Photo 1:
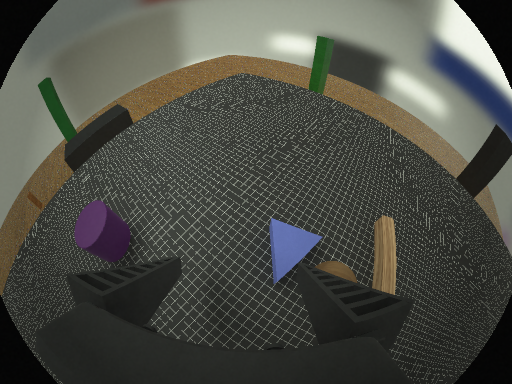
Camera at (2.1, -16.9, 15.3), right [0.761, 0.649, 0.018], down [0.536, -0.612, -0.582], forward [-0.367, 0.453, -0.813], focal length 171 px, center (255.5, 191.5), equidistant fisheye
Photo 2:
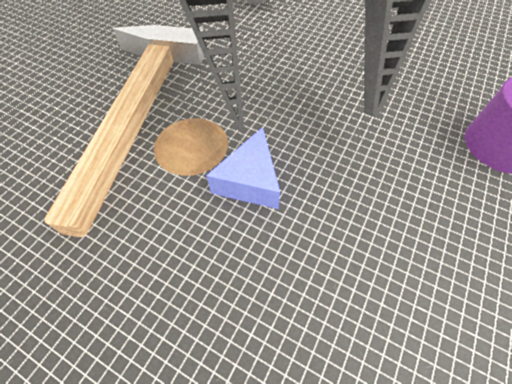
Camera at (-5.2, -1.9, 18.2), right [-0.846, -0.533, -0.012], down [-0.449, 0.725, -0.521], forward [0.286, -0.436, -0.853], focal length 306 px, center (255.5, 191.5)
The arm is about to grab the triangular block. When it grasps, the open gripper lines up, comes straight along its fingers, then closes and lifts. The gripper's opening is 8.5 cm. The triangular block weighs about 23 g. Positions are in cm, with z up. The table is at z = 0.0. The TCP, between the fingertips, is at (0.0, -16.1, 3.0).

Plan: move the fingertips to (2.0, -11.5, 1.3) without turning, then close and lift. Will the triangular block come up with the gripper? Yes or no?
Yes
